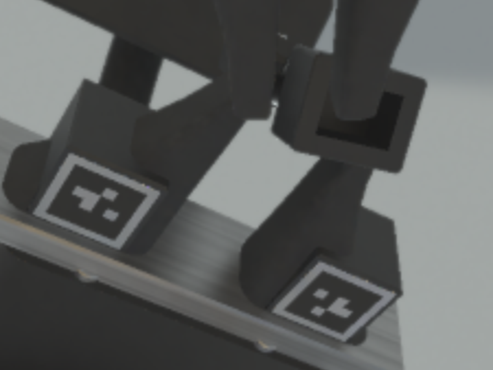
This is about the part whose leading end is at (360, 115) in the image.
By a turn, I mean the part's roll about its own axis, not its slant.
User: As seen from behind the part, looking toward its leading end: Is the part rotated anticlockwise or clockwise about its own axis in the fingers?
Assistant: Clockwise

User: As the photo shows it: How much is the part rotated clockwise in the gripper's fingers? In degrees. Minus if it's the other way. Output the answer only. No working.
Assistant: -12

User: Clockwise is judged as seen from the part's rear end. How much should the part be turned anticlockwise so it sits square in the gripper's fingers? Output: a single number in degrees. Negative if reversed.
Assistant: +12
